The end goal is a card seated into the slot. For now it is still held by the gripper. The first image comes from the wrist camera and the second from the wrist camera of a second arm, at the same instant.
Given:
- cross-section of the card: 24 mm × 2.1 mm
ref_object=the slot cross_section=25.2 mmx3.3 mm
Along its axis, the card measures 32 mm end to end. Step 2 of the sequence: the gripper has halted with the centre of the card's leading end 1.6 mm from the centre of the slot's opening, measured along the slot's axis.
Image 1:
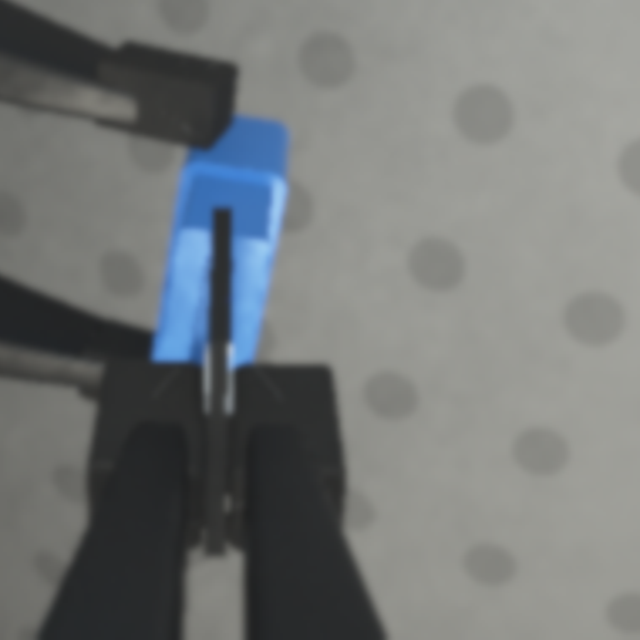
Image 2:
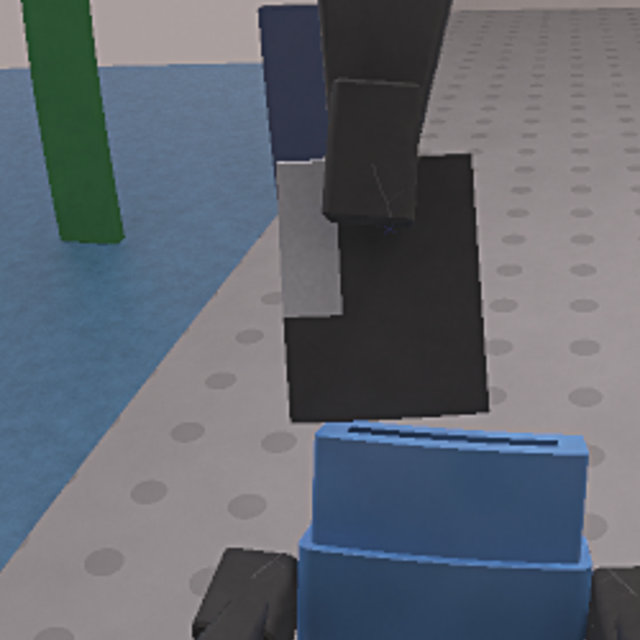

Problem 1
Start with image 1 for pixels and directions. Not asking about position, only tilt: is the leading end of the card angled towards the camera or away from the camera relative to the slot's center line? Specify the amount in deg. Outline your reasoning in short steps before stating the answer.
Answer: Leading end at (220, 302)
30 mm back along its center line: (217, 445)
If it were straight, that would be at (192, 474)
The difference has a component of 30.1 px towards the camera
At about 7.91 px/mm, that's 30.1 / 7.91 = 3.8 mm
Its back end leans asin(3.8 / 30) = 7° that way, so its leading end points away from the camera
Answer: 7° away
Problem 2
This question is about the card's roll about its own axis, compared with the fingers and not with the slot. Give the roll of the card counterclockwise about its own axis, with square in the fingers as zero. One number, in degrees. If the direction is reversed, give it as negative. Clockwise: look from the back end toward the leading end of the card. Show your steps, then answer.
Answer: Across its leading end, its midline runs from (210, 302) to (229, 302)
Square in the fingers, that would run from (210, 302) to (229, 302)
So it's rolled about 0°
Answer: 0
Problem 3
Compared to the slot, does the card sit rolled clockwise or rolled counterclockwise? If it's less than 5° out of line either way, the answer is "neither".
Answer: Counterclockwise
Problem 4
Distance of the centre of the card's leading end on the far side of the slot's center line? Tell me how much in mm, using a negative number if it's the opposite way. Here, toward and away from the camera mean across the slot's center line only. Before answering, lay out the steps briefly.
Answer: Image 1: leading end at (220, 302), slot at (205, 346)
Image 2: leading end at (390, 418), slot at (452, 438)
Let g be the gap along the axis, d the offset away from image 1's camera, and s the offset to the right in image 1
s ≈ 0.8 mm
In image 1 it looks -5.3 mm out along the axis: 0.59 g + 0.81 d = -5.3
In image 2 it looks 1.8 mm out along the axis: 0.97 g - 0.01 d + 0.24 s = 1.8
Solving: g = 1.6 mm, d = -7.7 mm
Answer: -7.7
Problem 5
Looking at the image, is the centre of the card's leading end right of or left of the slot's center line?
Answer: Right
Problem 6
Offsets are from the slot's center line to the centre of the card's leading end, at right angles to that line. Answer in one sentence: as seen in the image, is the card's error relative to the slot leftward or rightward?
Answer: Its error is rightward.
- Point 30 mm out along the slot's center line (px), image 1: (175, 518)
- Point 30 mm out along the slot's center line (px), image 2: (467, 190)
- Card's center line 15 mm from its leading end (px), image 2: (381, 297)
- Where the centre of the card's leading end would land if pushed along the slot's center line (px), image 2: (389, 431)
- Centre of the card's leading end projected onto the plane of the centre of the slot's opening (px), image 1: (221, 294)
